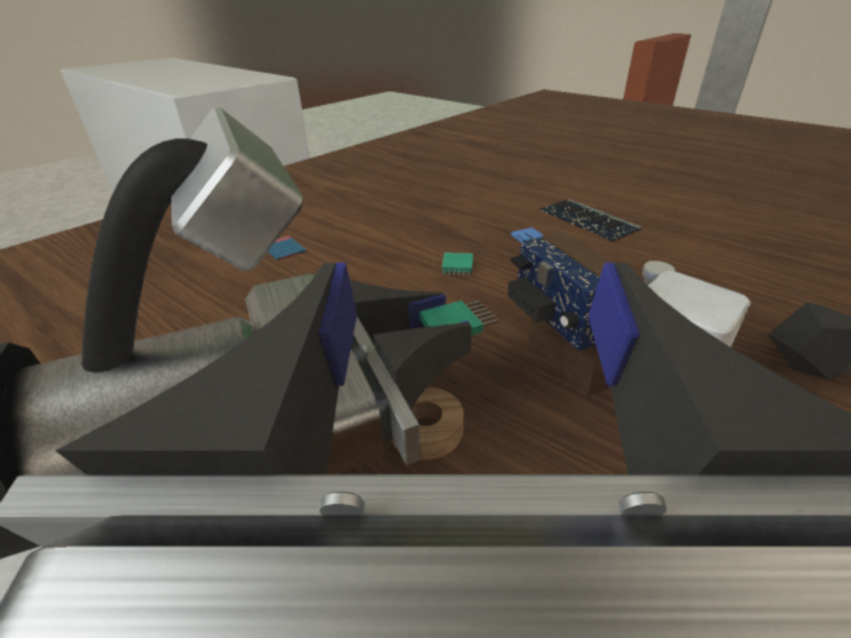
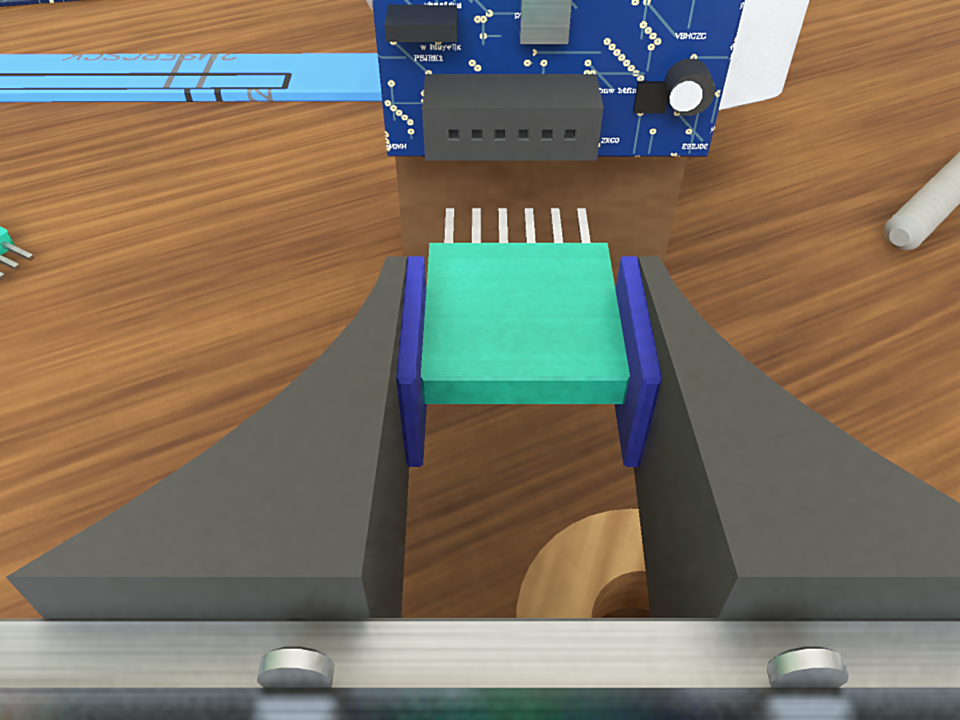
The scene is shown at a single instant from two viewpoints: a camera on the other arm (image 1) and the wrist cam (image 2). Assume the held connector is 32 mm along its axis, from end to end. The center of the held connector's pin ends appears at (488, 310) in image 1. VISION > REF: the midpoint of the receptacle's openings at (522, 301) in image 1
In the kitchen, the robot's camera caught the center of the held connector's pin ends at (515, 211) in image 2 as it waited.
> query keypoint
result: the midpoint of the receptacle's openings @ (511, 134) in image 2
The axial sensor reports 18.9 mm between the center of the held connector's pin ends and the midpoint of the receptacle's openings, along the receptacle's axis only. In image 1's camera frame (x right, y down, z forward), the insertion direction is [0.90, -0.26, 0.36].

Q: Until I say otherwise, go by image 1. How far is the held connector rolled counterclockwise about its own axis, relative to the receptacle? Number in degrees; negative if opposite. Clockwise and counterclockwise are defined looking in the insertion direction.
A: 0
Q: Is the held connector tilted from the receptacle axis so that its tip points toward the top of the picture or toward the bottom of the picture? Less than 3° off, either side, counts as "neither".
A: neither
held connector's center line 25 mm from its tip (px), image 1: (442, 324)
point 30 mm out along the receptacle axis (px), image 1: (468, 316)
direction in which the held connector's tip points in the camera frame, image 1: [0.90, -0.26, 0.36]
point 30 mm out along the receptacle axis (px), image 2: (518, 266)
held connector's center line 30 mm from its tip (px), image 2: (524, 380)
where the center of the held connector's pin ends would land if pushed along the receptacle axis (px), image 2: (511, 135)
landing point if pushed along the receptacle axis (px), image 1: (522, 301)
